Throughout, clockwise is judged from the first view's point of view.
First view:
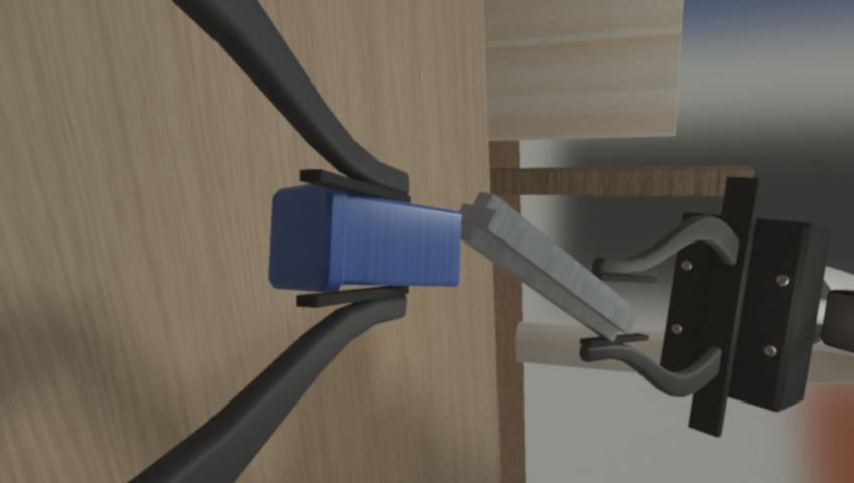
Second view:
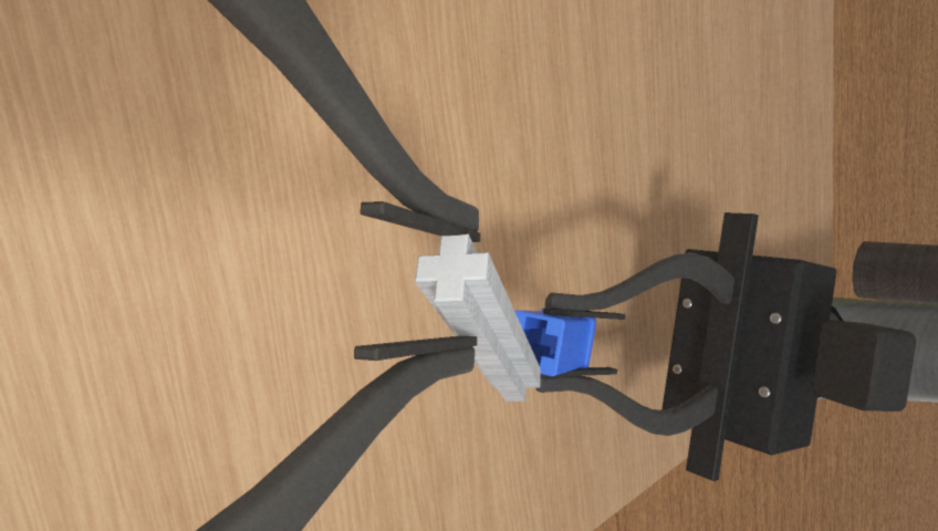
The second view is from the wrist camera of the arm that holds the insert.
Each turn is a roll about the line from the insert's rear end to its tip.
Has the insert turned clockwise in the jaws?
Yes

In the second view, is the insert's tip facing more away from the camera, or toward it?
Away
